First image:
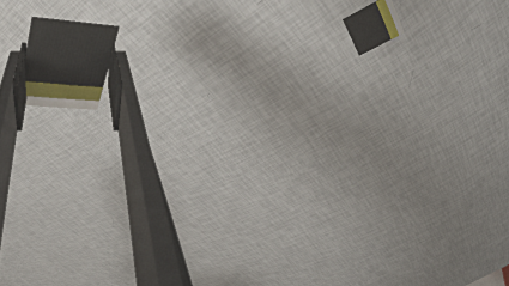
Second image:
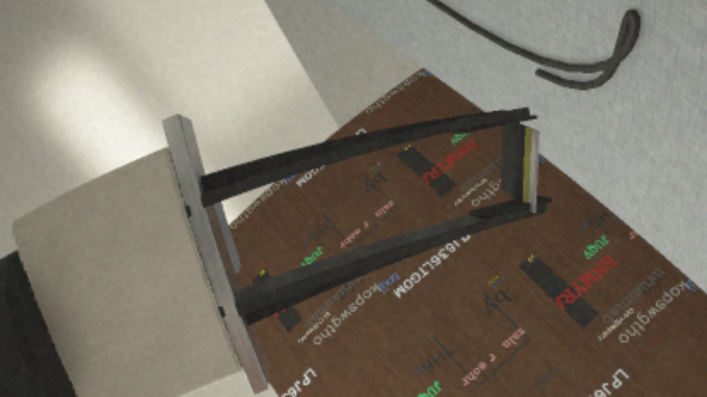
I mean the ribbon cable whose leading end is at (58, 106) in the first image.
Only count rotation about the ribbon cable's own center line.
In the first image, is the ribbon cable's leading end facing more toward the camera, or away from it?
Away
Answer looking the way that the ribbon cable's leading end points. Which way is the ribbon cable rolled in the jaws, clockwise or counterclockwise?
Counterclockwise
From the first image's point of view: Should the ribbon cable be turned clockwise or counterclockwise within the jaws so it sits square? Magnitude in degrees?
Clockwise, 9°
